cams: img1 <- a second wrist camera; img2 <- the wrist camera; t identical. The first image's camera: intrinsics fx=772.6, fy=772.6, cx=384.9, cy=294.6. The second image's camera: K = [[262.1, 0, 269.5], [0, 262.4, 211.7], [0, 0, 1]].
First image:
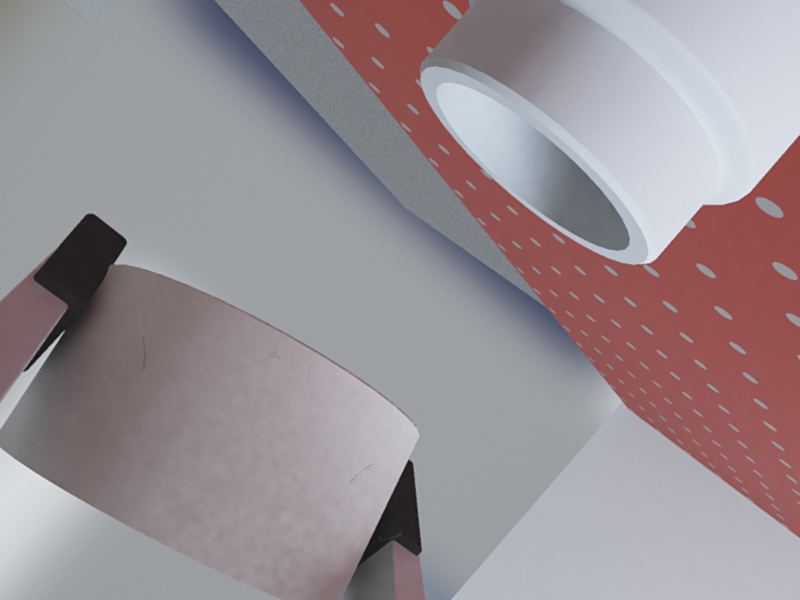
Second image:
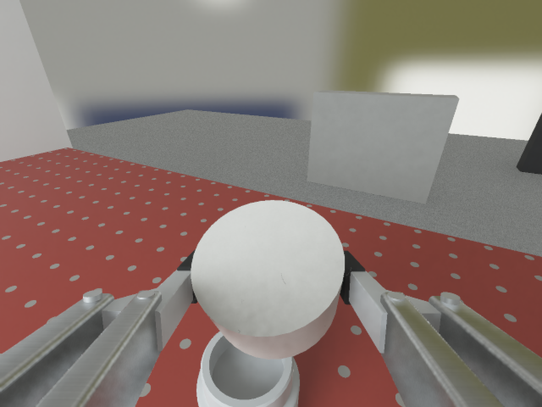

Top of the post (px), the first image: [529, 170]
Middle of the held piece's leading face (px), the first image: [264, 358]
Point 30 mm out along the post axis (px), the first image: [412, 304]
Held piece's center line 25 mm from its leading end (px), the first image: [182, 502]
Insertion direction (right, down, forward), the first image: [0.66, -0.76, 0.01]
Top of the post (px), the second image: [247, 357]
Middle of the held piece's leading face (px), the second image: [273, 289]
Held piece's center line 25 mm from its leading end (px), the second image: [267, 260]
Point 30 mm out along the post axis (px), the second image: [245, 320]
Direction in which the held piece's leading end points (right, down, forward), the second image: [0.11, 0.65, 0.75]
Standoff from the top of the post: 52.1 mm
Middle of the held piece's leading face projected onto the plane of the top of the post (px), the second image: [272, 360]
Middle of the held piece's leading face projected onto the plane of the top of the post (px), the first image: [477, 112]
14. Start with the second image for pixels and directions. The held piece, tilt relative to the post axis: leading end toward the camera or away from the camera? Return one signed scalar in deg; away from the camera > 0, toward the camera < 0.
19.7
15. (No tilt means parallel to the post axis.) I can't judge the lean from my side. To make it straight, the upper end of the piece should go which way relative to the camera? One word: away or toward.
away
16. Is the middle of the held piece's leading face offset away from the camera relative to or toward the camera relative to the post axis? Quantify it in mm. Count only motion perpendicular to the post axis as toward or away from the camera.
Toward, 2.2 mm
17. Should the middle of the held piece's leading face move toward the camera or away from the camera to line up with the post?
Away
